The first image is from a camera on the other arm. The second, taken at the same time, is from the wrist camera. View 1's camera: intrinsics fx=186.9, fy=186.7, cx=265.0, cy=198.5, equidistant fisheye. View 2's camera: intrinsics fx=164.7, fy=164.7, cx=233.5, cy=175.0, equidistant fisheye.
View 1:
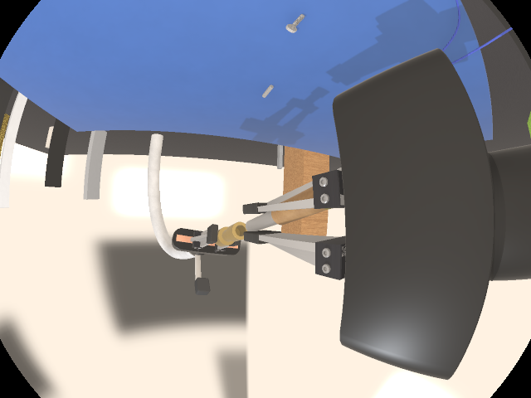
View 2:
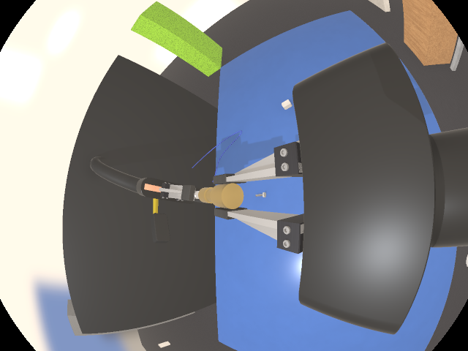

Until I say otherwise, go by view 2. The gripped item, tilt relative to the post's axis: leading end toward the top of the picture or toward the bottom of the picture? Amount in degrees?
0°
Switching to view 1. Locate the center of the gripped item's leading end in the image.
[240, 230]
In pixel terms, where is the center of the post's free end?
[250, 226]
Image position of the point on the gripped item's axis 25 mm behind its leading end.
[232, 233]
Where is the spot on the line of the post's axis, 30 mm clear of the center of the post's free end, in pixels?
[239, 231]
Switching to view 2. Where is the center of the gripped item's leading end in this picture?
[205, 195]
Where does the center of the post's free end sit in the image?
[198, 194]
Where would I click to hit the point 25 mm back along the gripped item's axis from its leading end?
[212, 195]
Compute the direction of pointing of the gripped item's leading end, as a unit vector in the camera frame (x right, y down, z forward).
[-0.53, 0.09, 0.85]
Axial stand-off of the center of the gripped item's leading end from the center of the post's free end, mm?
25 mm
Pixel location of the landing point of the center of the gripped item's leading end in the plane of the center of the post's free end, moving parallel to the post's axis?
[198, 194]
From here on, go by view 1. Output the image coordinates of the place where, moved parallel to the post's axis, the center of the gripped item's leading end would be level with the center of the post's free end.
[250, 226]
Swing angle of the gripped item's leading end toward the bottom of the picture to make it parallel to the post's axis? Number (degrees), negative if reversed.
0
